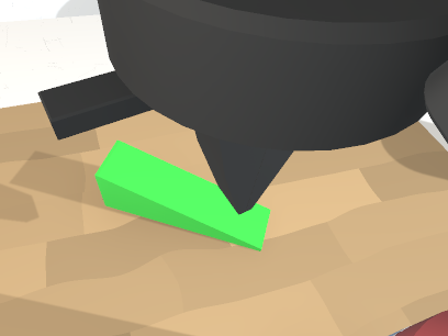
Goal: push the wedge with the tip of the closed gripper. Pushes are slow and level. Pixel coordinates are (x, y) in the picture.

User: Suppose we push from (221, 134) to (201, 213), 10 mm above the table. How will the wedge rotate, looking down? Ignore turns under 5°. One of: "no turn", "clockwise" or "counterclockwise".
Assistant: clockwise
